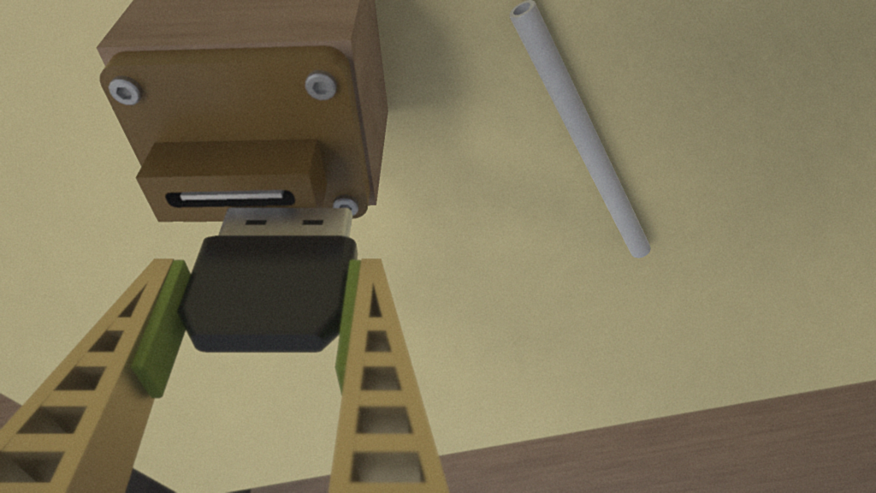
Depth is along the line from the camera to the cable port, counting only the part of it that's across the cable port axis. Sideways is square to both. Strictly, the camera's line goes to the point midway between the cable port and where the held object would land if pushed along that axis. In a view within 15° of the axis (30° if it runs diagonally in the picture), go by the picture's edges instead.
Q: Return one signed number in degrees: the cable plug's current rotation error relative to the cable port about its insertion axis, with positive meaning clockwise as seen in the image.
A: 2
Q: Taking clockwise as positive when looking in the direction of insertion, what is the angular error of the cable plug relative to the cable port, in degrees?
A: 2°
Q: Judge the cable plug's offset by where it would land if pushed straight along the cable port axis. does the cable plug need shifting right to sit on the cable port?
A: no
